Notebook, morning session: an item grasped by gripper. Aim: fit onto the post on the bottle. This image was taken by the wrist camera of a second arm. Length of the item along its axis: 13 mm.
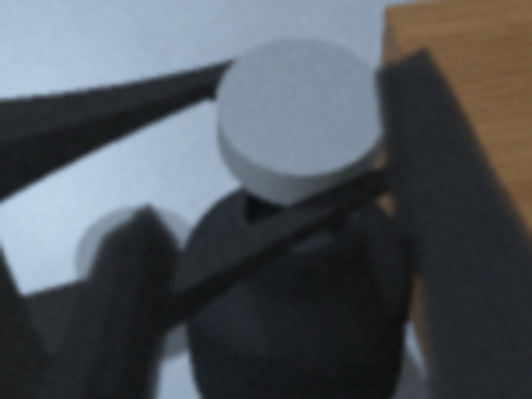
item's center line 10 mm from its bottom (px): (301, 112)
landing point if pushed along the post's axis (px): (299, 208)
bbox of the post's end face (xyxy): [234, 159, 358, 259]
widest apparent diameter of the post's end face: 124 px
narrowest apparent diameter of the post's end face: 100 px
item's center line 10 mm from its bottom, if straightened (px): (300, 110)
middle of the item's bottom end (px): (299, 137)

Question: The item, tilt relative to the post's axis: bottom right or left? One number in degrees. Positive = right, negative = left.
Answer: -2

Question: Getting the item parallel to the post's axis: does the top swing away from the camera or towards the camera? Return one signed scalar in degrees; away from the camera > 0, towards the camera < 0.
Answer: 3
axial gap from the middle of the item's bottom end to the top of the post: 29.2 mm
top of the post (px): (296, 208)
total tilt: 4 degrees
